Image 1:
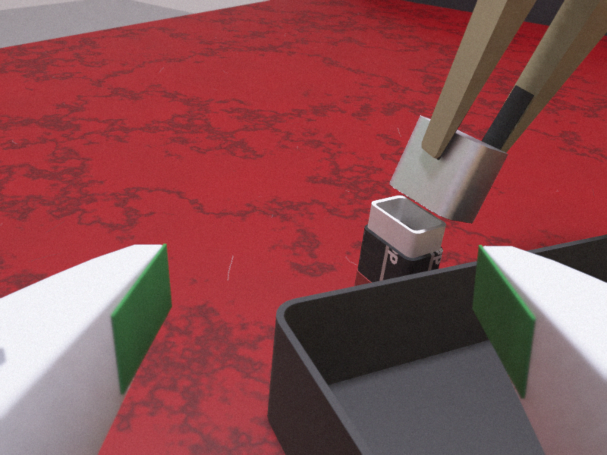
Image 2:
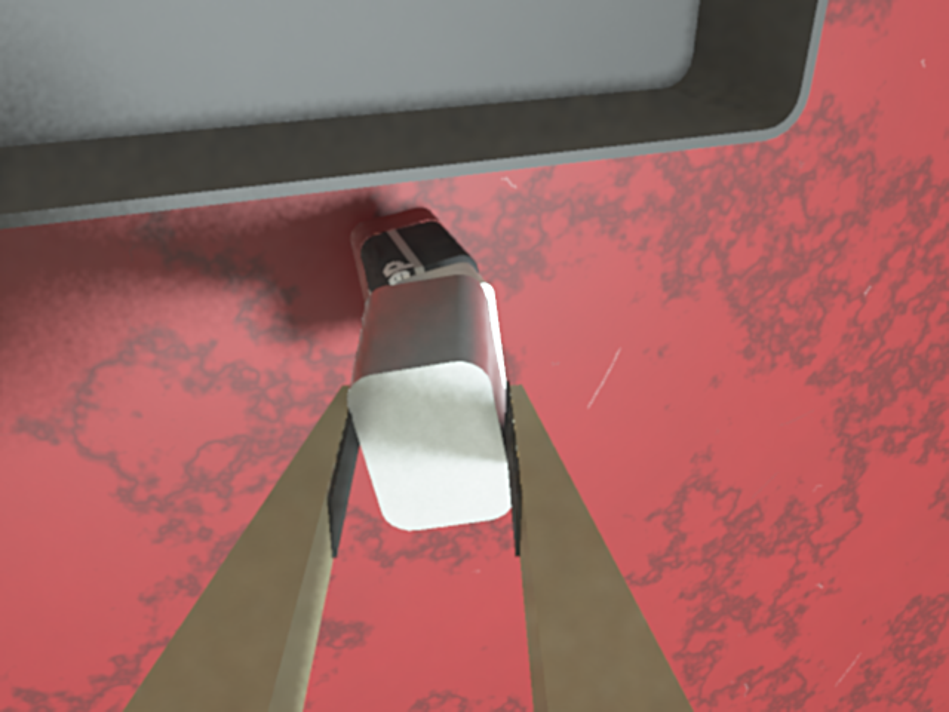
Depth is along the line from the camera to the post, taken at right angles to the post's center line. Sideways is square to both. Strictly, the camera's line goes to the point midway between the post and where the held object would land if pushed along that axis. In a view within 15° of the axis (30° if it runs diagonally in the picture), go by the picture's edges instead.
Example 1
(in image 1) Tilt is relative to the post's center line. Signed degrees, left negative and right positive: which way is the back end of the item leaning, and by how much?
+13.1°

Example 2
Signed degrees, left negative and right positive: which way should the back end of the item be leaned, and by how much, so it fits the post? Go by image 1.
-13.1°

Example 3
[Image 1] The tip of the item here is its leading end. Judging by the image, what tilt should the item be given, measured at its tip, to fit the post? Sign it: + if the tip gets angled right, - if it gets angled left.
13.1°

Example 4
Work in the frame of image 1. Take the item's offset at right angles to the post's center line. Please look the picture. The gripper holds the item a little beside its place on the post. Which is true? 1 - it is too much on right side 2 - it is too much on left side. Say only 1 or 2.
1

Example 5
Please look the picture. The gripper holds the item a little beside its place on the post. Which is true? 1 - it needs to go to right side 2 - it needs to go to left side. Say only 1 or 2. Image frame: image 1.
2

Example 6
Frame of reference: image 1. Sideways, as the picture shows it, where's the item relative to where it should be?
Too far right

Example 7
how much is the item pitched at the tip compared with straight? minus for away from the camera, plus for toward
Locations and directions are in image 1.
+14.9°
